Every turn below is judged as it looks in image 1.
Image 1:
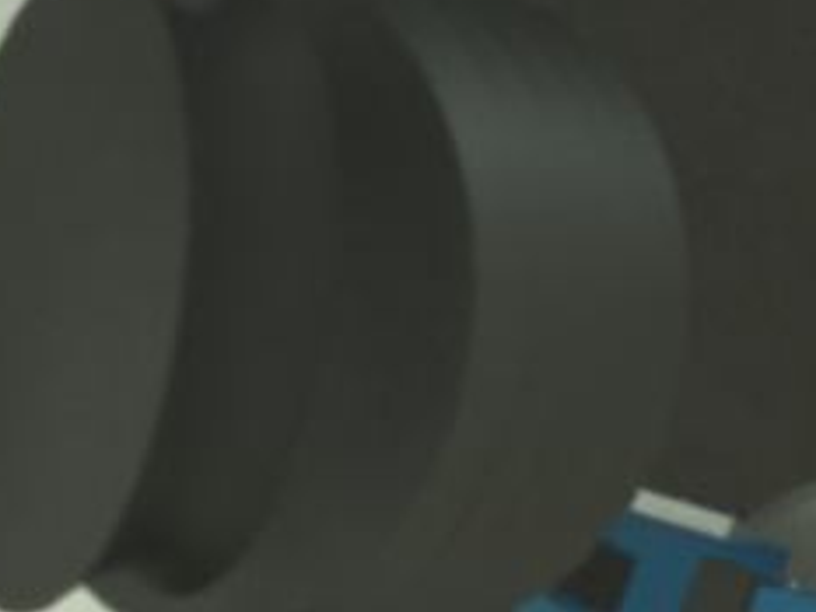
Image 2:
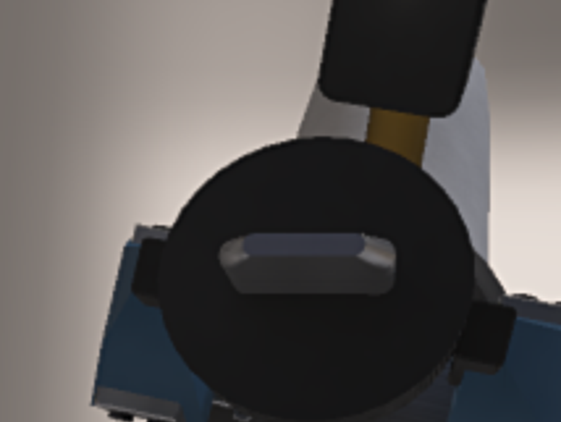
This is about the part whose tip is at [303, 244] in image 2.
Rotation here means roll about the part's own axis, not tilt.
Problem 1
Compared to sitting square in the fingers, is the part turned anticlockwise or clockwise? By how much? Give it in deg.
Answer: 11 degrees clockwise
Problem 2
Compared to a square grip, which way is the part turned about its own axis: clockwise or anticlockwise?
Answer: Clockwise
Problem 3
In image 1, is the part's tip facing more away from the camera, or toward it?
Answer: Away
